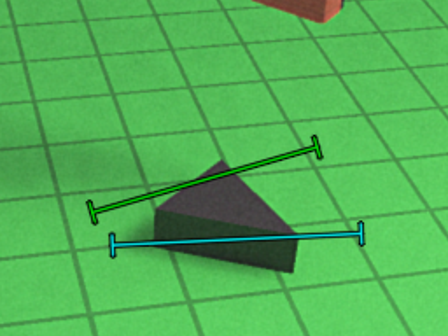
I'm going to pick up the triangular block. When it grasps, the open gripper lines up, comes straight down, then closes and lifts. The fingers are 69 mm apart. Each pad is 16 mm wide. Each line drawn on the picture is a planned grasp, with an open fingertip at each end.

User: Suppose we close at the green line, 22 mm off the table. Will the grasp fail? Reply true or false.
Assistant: true
